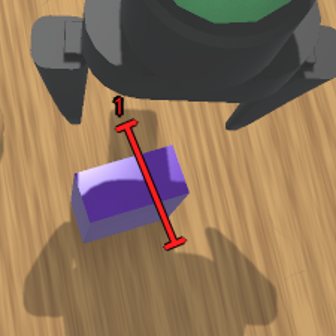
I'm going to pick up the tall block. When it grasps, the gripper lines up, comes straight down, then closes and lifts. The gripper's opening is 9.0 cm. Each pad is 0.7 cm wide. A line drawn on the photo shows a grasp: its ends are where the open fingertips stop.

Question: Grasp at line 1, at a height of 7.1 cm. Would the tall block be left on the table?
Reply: No
